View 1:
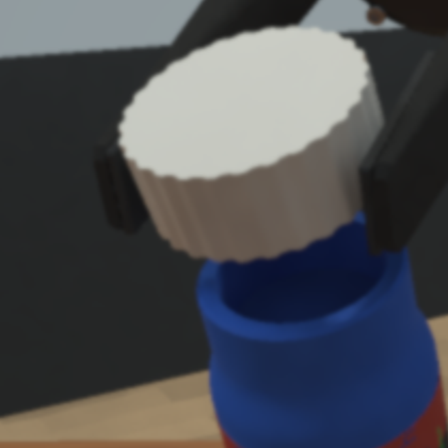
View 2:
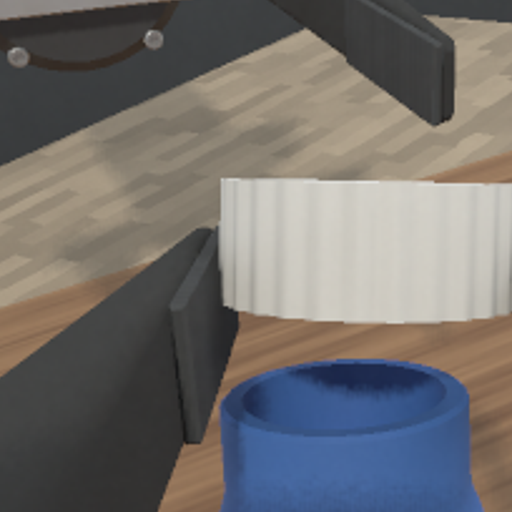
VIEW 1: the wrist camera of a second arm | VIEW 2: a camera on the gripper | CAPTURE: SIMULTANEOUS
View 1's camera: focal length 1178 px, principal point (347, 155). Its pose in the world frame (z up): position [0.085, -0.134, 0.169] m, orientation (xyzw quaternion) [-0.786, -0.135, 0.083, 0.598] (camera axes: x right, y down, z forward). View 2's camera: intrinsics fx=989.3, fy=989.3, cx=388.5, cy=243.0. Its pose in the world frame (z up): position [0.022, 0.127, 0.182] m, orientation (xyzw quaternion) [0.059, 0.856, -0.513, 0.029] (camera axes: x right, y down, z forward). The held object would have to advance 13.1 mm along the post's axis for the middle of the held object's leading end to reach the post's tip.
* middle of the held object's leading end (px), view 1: (271, 177)
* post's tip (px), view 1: (301, 266)
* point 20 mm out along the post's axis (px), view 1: (276, 154)
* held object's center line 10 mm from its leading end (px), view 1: (252, 123)
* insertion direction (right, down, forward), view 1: [0.15, 0.84, 0.51]
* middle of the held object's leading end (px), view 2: (370, 301)
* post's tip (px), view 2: (344, 393)
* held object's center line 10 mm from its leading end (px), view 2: (371, 220)
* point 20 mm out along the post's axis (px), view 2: (337, 241)
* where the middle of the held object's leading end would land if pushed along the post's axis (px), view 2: (374, 402)
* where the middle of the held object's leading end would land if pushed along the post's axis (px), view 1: (287, 248)

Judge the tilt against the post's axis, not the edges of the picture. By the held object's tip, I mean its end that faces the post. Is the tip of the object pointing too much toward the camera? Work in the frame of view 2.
Yes

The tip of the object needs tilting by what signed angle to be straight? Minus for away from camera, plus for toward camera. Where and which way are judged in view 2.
-6°

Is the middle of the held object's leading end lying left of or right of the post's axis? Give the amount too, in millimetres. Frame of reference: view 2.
3.8 mm right

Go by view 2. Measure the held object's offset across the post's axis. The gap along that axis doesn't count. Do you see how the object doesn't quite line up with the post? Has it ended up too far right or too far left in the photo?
It's ended up too far right.

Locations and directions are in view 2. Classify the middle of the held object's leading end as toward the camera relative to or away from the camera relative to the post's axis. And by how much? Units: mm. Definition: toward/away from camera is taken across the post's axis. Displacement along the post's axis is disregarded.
4.3 mm toward

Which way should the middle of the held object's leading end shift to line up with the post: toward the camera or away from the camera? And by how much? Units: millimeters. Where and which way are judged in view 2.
4.3 mm away
